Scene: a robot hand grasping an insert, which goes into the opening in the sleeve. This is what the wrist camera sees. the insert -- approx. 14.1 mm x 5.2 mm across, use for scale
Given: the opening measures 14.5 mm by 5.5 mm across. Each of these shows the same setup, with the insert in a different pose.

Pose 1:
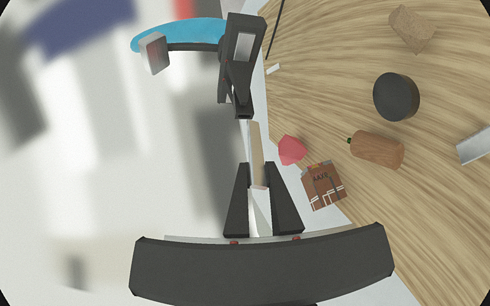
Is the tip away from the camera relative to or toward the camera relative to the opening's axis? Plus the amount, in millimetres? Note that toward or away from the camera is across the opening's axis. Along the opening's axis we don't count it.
Toward, 3 mm
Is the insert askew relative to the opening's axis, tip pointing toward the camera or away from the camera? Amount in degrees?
Away, 18.9 deg

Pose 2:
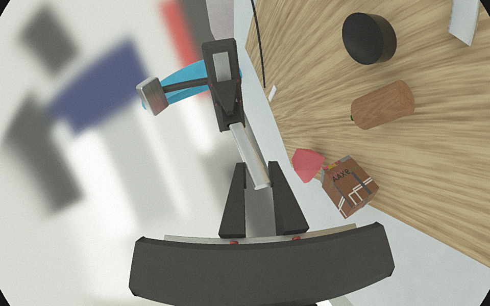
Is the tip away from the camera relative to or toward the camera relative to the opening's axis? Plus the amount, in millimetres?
Toward, 3 mm
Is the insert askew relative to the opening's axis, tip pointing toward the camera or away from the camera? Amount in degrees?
Away, 0.2 deg
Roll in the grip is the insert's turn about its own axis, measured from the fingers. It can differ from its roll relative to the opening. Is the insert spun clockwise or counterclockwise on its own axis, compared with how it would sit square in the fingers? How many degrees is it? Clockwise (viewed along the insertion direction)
Counterclockwise, 0.2 deg

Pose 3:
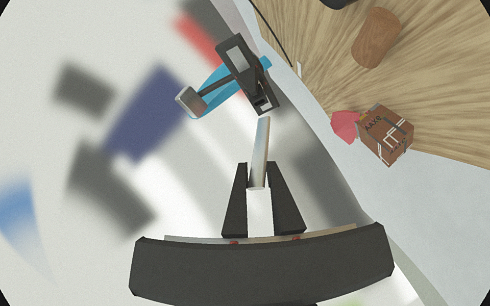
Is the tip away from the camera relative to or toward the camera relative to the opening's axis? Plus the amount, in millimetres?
Toward, 4 mm
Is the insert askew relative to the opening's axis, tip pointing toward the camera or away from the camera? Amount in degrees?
Toward, 2.9 deg
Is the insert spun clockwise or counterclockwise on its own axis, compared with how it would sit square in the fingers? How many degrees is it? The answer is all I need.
Counterclockwise, 25.6 deg

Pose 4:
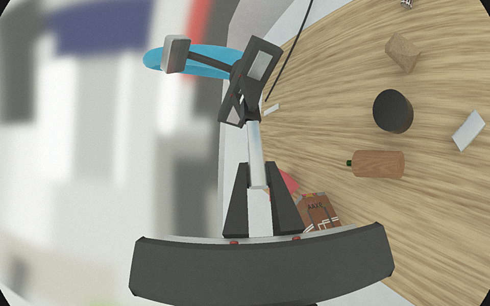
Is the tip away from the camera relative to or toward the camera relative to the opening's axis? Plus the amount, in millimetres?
Toward, 3 mm
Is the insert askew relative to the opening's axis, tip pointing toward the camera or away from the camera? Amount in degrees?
0.0 deg
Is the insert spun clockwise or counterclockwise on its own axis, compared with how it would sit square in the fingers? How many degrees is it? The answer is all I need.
0.0 deg
